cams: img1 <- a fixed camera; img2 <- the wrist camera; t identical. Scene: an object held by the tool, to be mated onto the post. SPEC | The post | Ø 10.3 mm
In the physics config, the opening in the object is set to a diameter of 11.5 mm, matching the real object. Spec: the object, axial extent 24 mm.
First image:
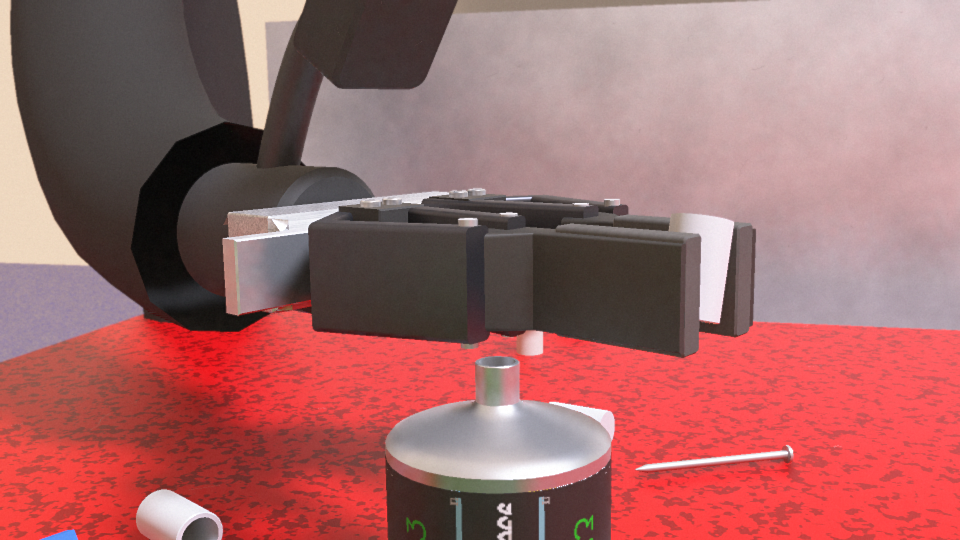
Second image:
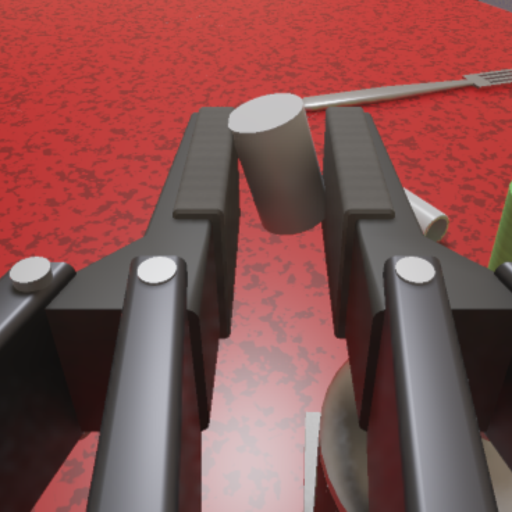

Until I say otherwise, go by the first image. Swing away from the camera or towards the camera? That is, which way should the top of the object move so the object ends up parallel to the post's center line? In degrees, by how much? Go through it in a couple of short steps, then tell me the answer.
If it were straight, the object would be seen about 78° from end-on
It's seen about 91° from end-on
Its top leans 91 - 78 = 13° away from the camera, so its lower end points towards the camera
So: towards, 13°

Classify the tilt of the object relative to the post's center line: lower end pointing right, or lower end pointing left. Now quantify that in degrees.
left, 8°

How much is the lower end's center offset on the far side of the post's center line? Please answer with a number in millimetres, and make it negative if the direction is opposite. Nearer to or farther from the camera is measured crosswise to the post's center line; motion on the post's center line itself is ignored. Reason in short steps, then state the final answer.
The first image: lower end at (687, 319), post at (497, 361)
The second image: lower end at (295, 213), post at (484, 371)
Let g be the gap along the axis, d the offset away from the first image's camera, and s the offset to the right in the first image
s ≈ 43.6 mm
In the first image it looks 9.2 mm out along the axis: 0.97 g + 0.25 d - 0.03 s = 9.2
In the second image it looks 15.8 mm out along the axis: 0.68 g - 0.66 d + 0.32 s = 15.8
Solving: g = 9.1 mm, d = 6.6 mm
So: 6.6
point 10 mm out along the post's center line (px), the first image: (496, 319)
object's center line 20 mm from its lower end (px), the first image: (699, 234)
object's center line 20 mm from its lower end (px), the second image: (269, 129)
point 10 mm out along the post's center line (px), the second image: (496, 328)
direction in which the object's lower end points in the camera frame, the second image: [0.26, 0.81, 0.52]
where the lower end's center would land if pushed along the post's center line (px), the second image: (294, 247)
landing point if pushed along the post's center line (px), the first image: (686, 357)
